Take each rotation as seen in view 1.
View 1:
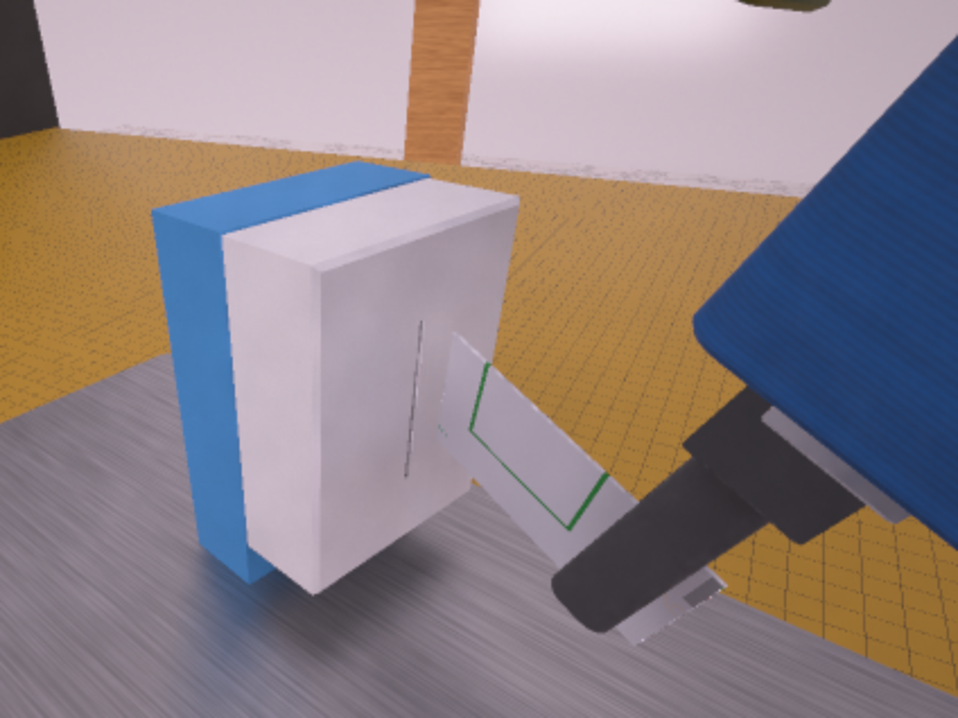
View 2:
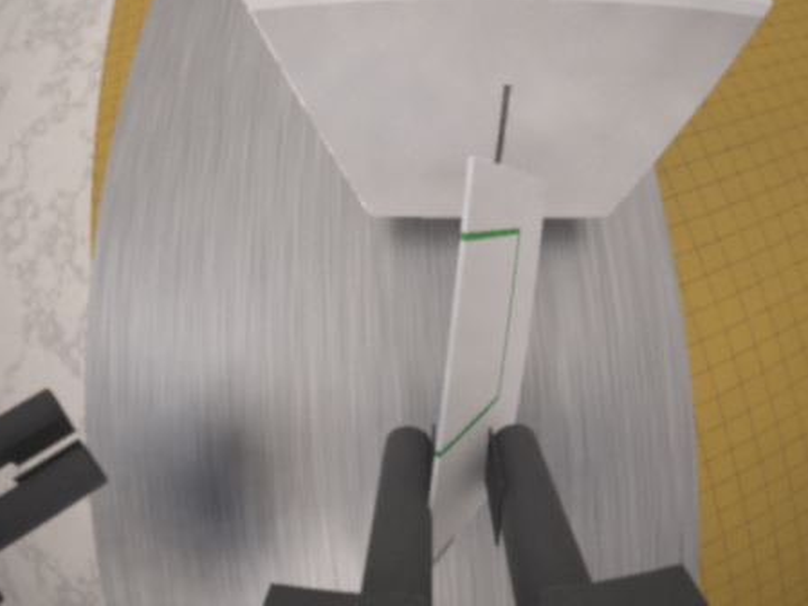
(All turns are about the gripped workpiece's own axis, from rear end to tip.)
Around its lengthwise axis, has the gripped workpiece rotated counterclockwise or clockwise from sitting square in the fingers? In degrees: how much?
Counterclockwise, 26 degrees
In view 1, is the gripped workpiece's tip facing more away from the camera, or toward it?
Away
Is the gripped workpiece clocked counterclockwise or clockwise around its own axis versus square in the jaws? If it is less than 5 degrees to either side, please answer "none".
Counterclockwise
